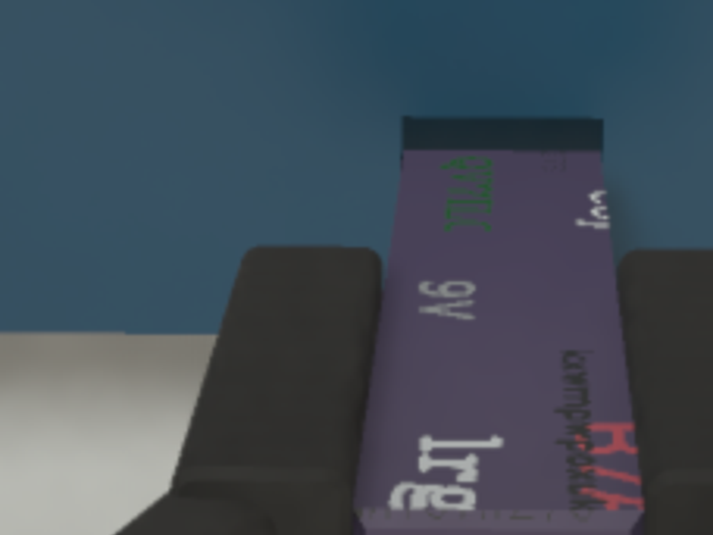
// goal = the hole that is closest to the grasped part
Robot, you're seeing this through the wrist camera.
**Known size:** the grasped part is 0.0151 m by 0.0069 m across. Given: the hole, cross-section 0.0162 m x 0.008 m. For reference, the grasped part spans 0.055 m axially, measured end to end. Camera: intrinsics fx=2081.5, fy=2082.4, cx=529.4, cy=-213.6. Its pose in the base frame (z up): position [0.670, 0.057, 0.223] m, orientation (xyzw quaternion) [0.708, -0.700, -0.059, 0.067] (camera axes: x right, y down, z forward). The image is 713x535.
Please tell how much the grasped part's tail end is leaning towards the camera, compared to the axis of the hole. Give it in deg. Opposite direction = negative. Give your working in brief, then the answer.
If it were straight, the grasped part would be seen about 21° from end-on
It's seen about 21° from end-on
Its tail end leans 21 - 21 = 0°
Final answer: 0
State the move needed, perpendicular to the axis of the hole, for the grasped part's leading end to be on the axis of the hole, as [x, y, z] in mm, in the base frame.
[0.0, 0.0, 0.0]
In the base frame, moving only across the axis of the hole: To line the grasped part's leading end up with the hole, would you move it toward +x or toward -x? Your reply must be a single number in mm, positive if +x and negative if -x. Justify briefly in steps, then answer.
Move to the right ≈ 0.0 mm, along [0.00, -1.00, 0.00]
Move further from the camera ≈ 0.0 mm, along [-1.00, 0.00, 0.00]
x: 0.0 × 0.0 + 0.0 × -1.0 = 0.0 mm
Final answer: 0.0
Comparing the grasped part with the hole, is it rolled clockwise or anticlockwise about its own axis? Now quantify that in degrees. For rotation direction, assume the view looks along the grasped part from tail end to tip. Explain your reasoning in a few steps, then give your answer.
Across its tip, its midline runs from [413, 189] to [589, 190]
Matched to the hole, that would run from [413, 189] to [589, 190]
So it's rolled about 0°
Final answer: 0 degrees
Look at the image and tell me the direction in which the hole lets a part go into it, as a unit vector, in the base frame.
[0.00, 0.00, -1.00]
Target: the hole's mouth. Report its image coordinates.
[501, 164]
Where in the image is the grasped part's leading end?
[501, 189]
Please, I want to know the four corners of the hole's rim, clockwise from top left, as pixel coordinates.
[401, 116], [603, 118], [601, 212], [400, 210]
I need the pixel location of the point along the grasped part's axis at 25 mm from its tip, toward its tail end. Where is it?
[500, 329]
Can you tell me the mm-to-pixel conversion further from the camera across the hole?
11.8
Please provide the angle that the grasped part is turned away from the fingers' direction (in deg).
0
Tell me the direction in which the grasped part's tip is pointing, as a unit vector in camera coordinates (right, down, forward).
[-0.01, -0.18, 0.98]
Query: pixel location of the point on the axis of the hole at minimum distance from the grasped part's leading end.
[501, 189]
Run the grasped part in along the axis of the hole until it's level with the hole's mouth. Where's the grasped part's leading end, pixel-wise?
[501, 164]
